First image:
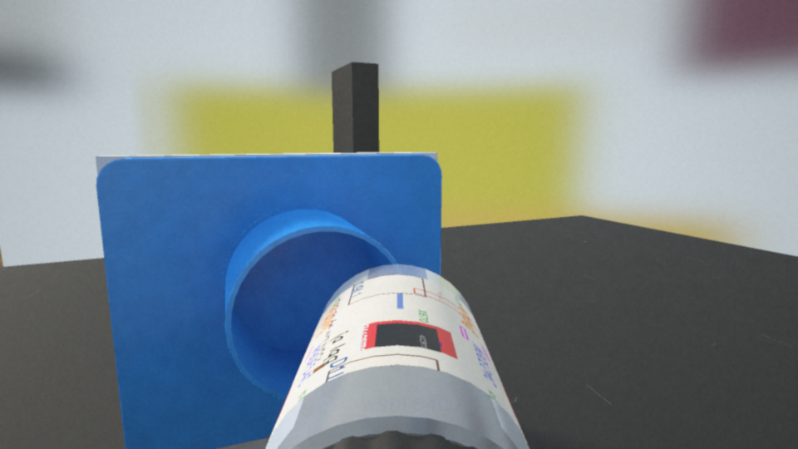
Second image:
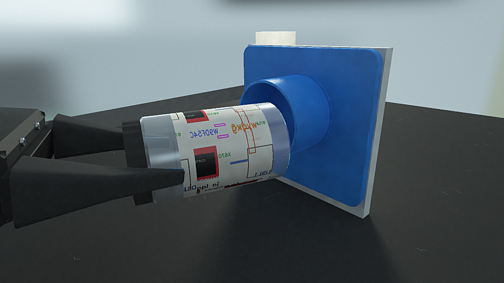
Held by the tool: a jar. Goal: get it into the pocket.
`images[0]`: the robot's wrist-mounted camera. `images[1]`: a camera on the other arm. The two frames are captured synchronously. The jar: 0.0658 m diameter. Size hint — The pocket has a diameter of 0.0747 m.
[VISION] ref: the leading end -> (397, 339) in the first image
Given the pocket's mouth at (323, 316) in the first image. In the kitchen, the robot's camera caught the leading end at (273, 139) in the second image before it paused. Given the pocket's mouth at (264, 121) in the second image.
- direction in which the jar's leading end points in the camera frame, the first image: [0.00, -0.18, 0.98]
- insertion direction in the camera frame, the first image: [-0.34, -0.16, 0.93]
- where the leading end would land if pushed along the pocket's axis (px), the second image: (285, 135)
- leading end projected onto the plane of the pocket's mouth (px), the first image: (384, 324)
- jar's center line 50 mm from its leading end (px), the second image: (217, 148)
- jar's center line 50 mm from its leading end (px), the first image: (397, 408)
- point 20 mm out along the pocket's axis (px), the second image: (249, 125)

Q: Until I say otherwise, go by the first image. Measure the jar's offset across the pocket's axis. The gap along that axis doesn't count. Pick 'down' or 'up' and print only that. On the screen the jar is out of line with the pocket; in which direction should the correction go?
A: up

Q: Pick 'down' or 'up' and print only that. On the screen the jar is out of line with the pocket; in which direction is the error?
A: down
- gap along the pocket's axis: 16.9 mm

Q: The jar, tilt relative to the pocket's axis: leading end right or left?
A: right

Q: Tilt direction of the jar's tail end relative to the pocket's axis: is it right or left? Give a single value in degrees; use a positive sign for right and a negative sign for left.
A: -20

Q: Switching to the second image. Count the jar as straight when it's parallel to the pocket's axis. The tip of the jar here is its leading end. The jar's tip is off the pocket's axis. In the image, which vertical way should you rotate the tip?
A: Up

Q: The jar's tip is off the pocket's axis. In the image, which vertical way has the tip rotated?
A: Down
